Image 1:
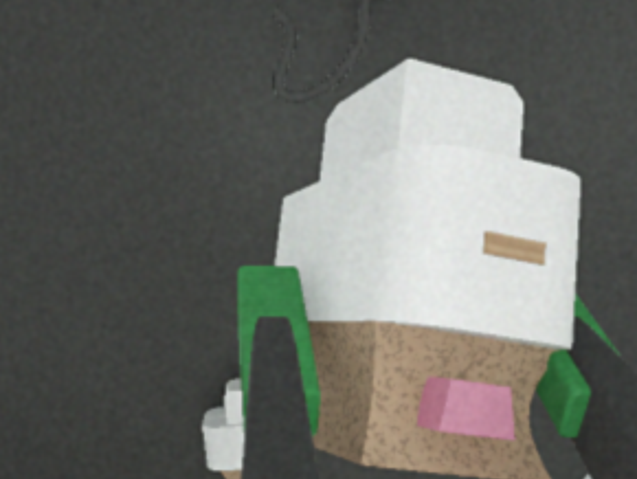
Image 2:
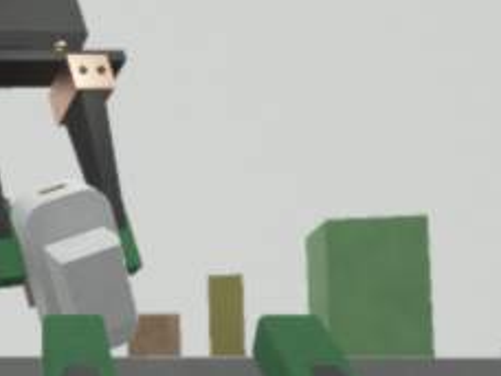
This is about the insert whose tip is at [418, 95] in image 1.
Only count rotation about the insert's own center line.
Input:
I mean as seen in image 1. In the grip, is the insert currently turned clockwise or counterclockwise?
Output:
Clockwise
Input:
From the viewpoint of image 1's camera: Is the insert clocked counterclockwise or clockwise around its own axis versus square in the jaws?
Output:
Clockwise
